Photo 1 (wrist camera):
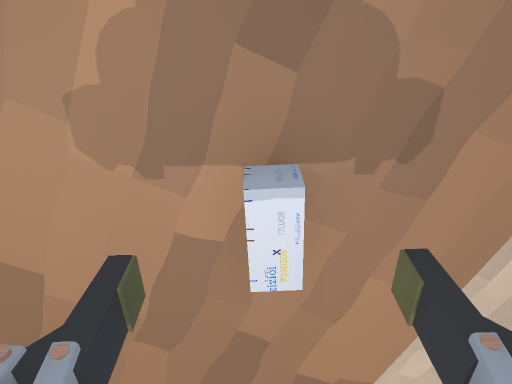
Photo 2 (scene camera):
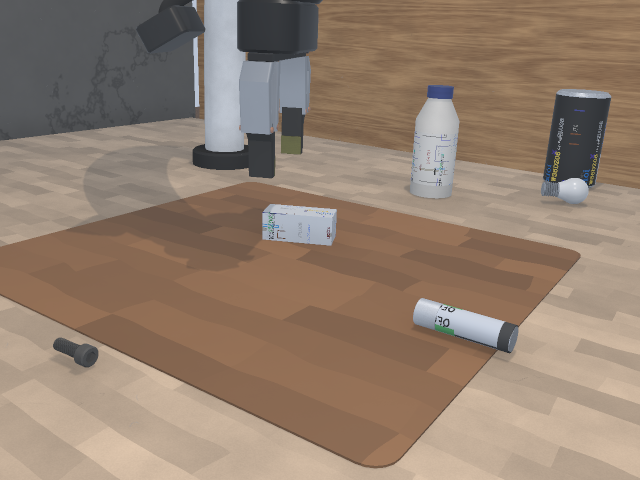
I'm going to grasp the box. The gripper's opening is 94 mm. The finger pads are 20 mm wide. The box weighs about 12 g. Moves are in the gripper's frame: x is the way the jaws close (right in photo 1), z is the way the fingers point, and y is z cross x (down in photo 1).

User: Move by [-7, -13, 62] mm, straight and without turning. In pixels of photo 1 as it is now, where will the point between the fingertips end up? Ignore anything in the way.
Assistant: [248, 169]

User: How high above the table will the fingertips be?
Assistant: 9 mm

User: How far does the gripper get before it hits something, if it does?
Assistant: All the way

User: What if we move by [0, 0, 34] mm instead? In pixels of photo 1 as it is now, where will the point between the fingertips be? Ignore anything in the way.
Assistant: [265, 222]

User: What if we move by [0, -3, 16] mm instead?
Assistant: [266, 241]

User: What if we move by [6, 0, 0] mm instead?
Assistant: [284, 272]

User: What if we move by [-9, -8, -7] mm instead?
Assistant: [244, 269]

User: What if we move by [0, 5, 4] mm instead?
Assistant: [267, 277]

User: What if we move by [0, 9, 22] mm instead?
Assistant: [266, 253]

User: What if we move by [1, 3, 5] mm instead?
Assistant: [271, 269]
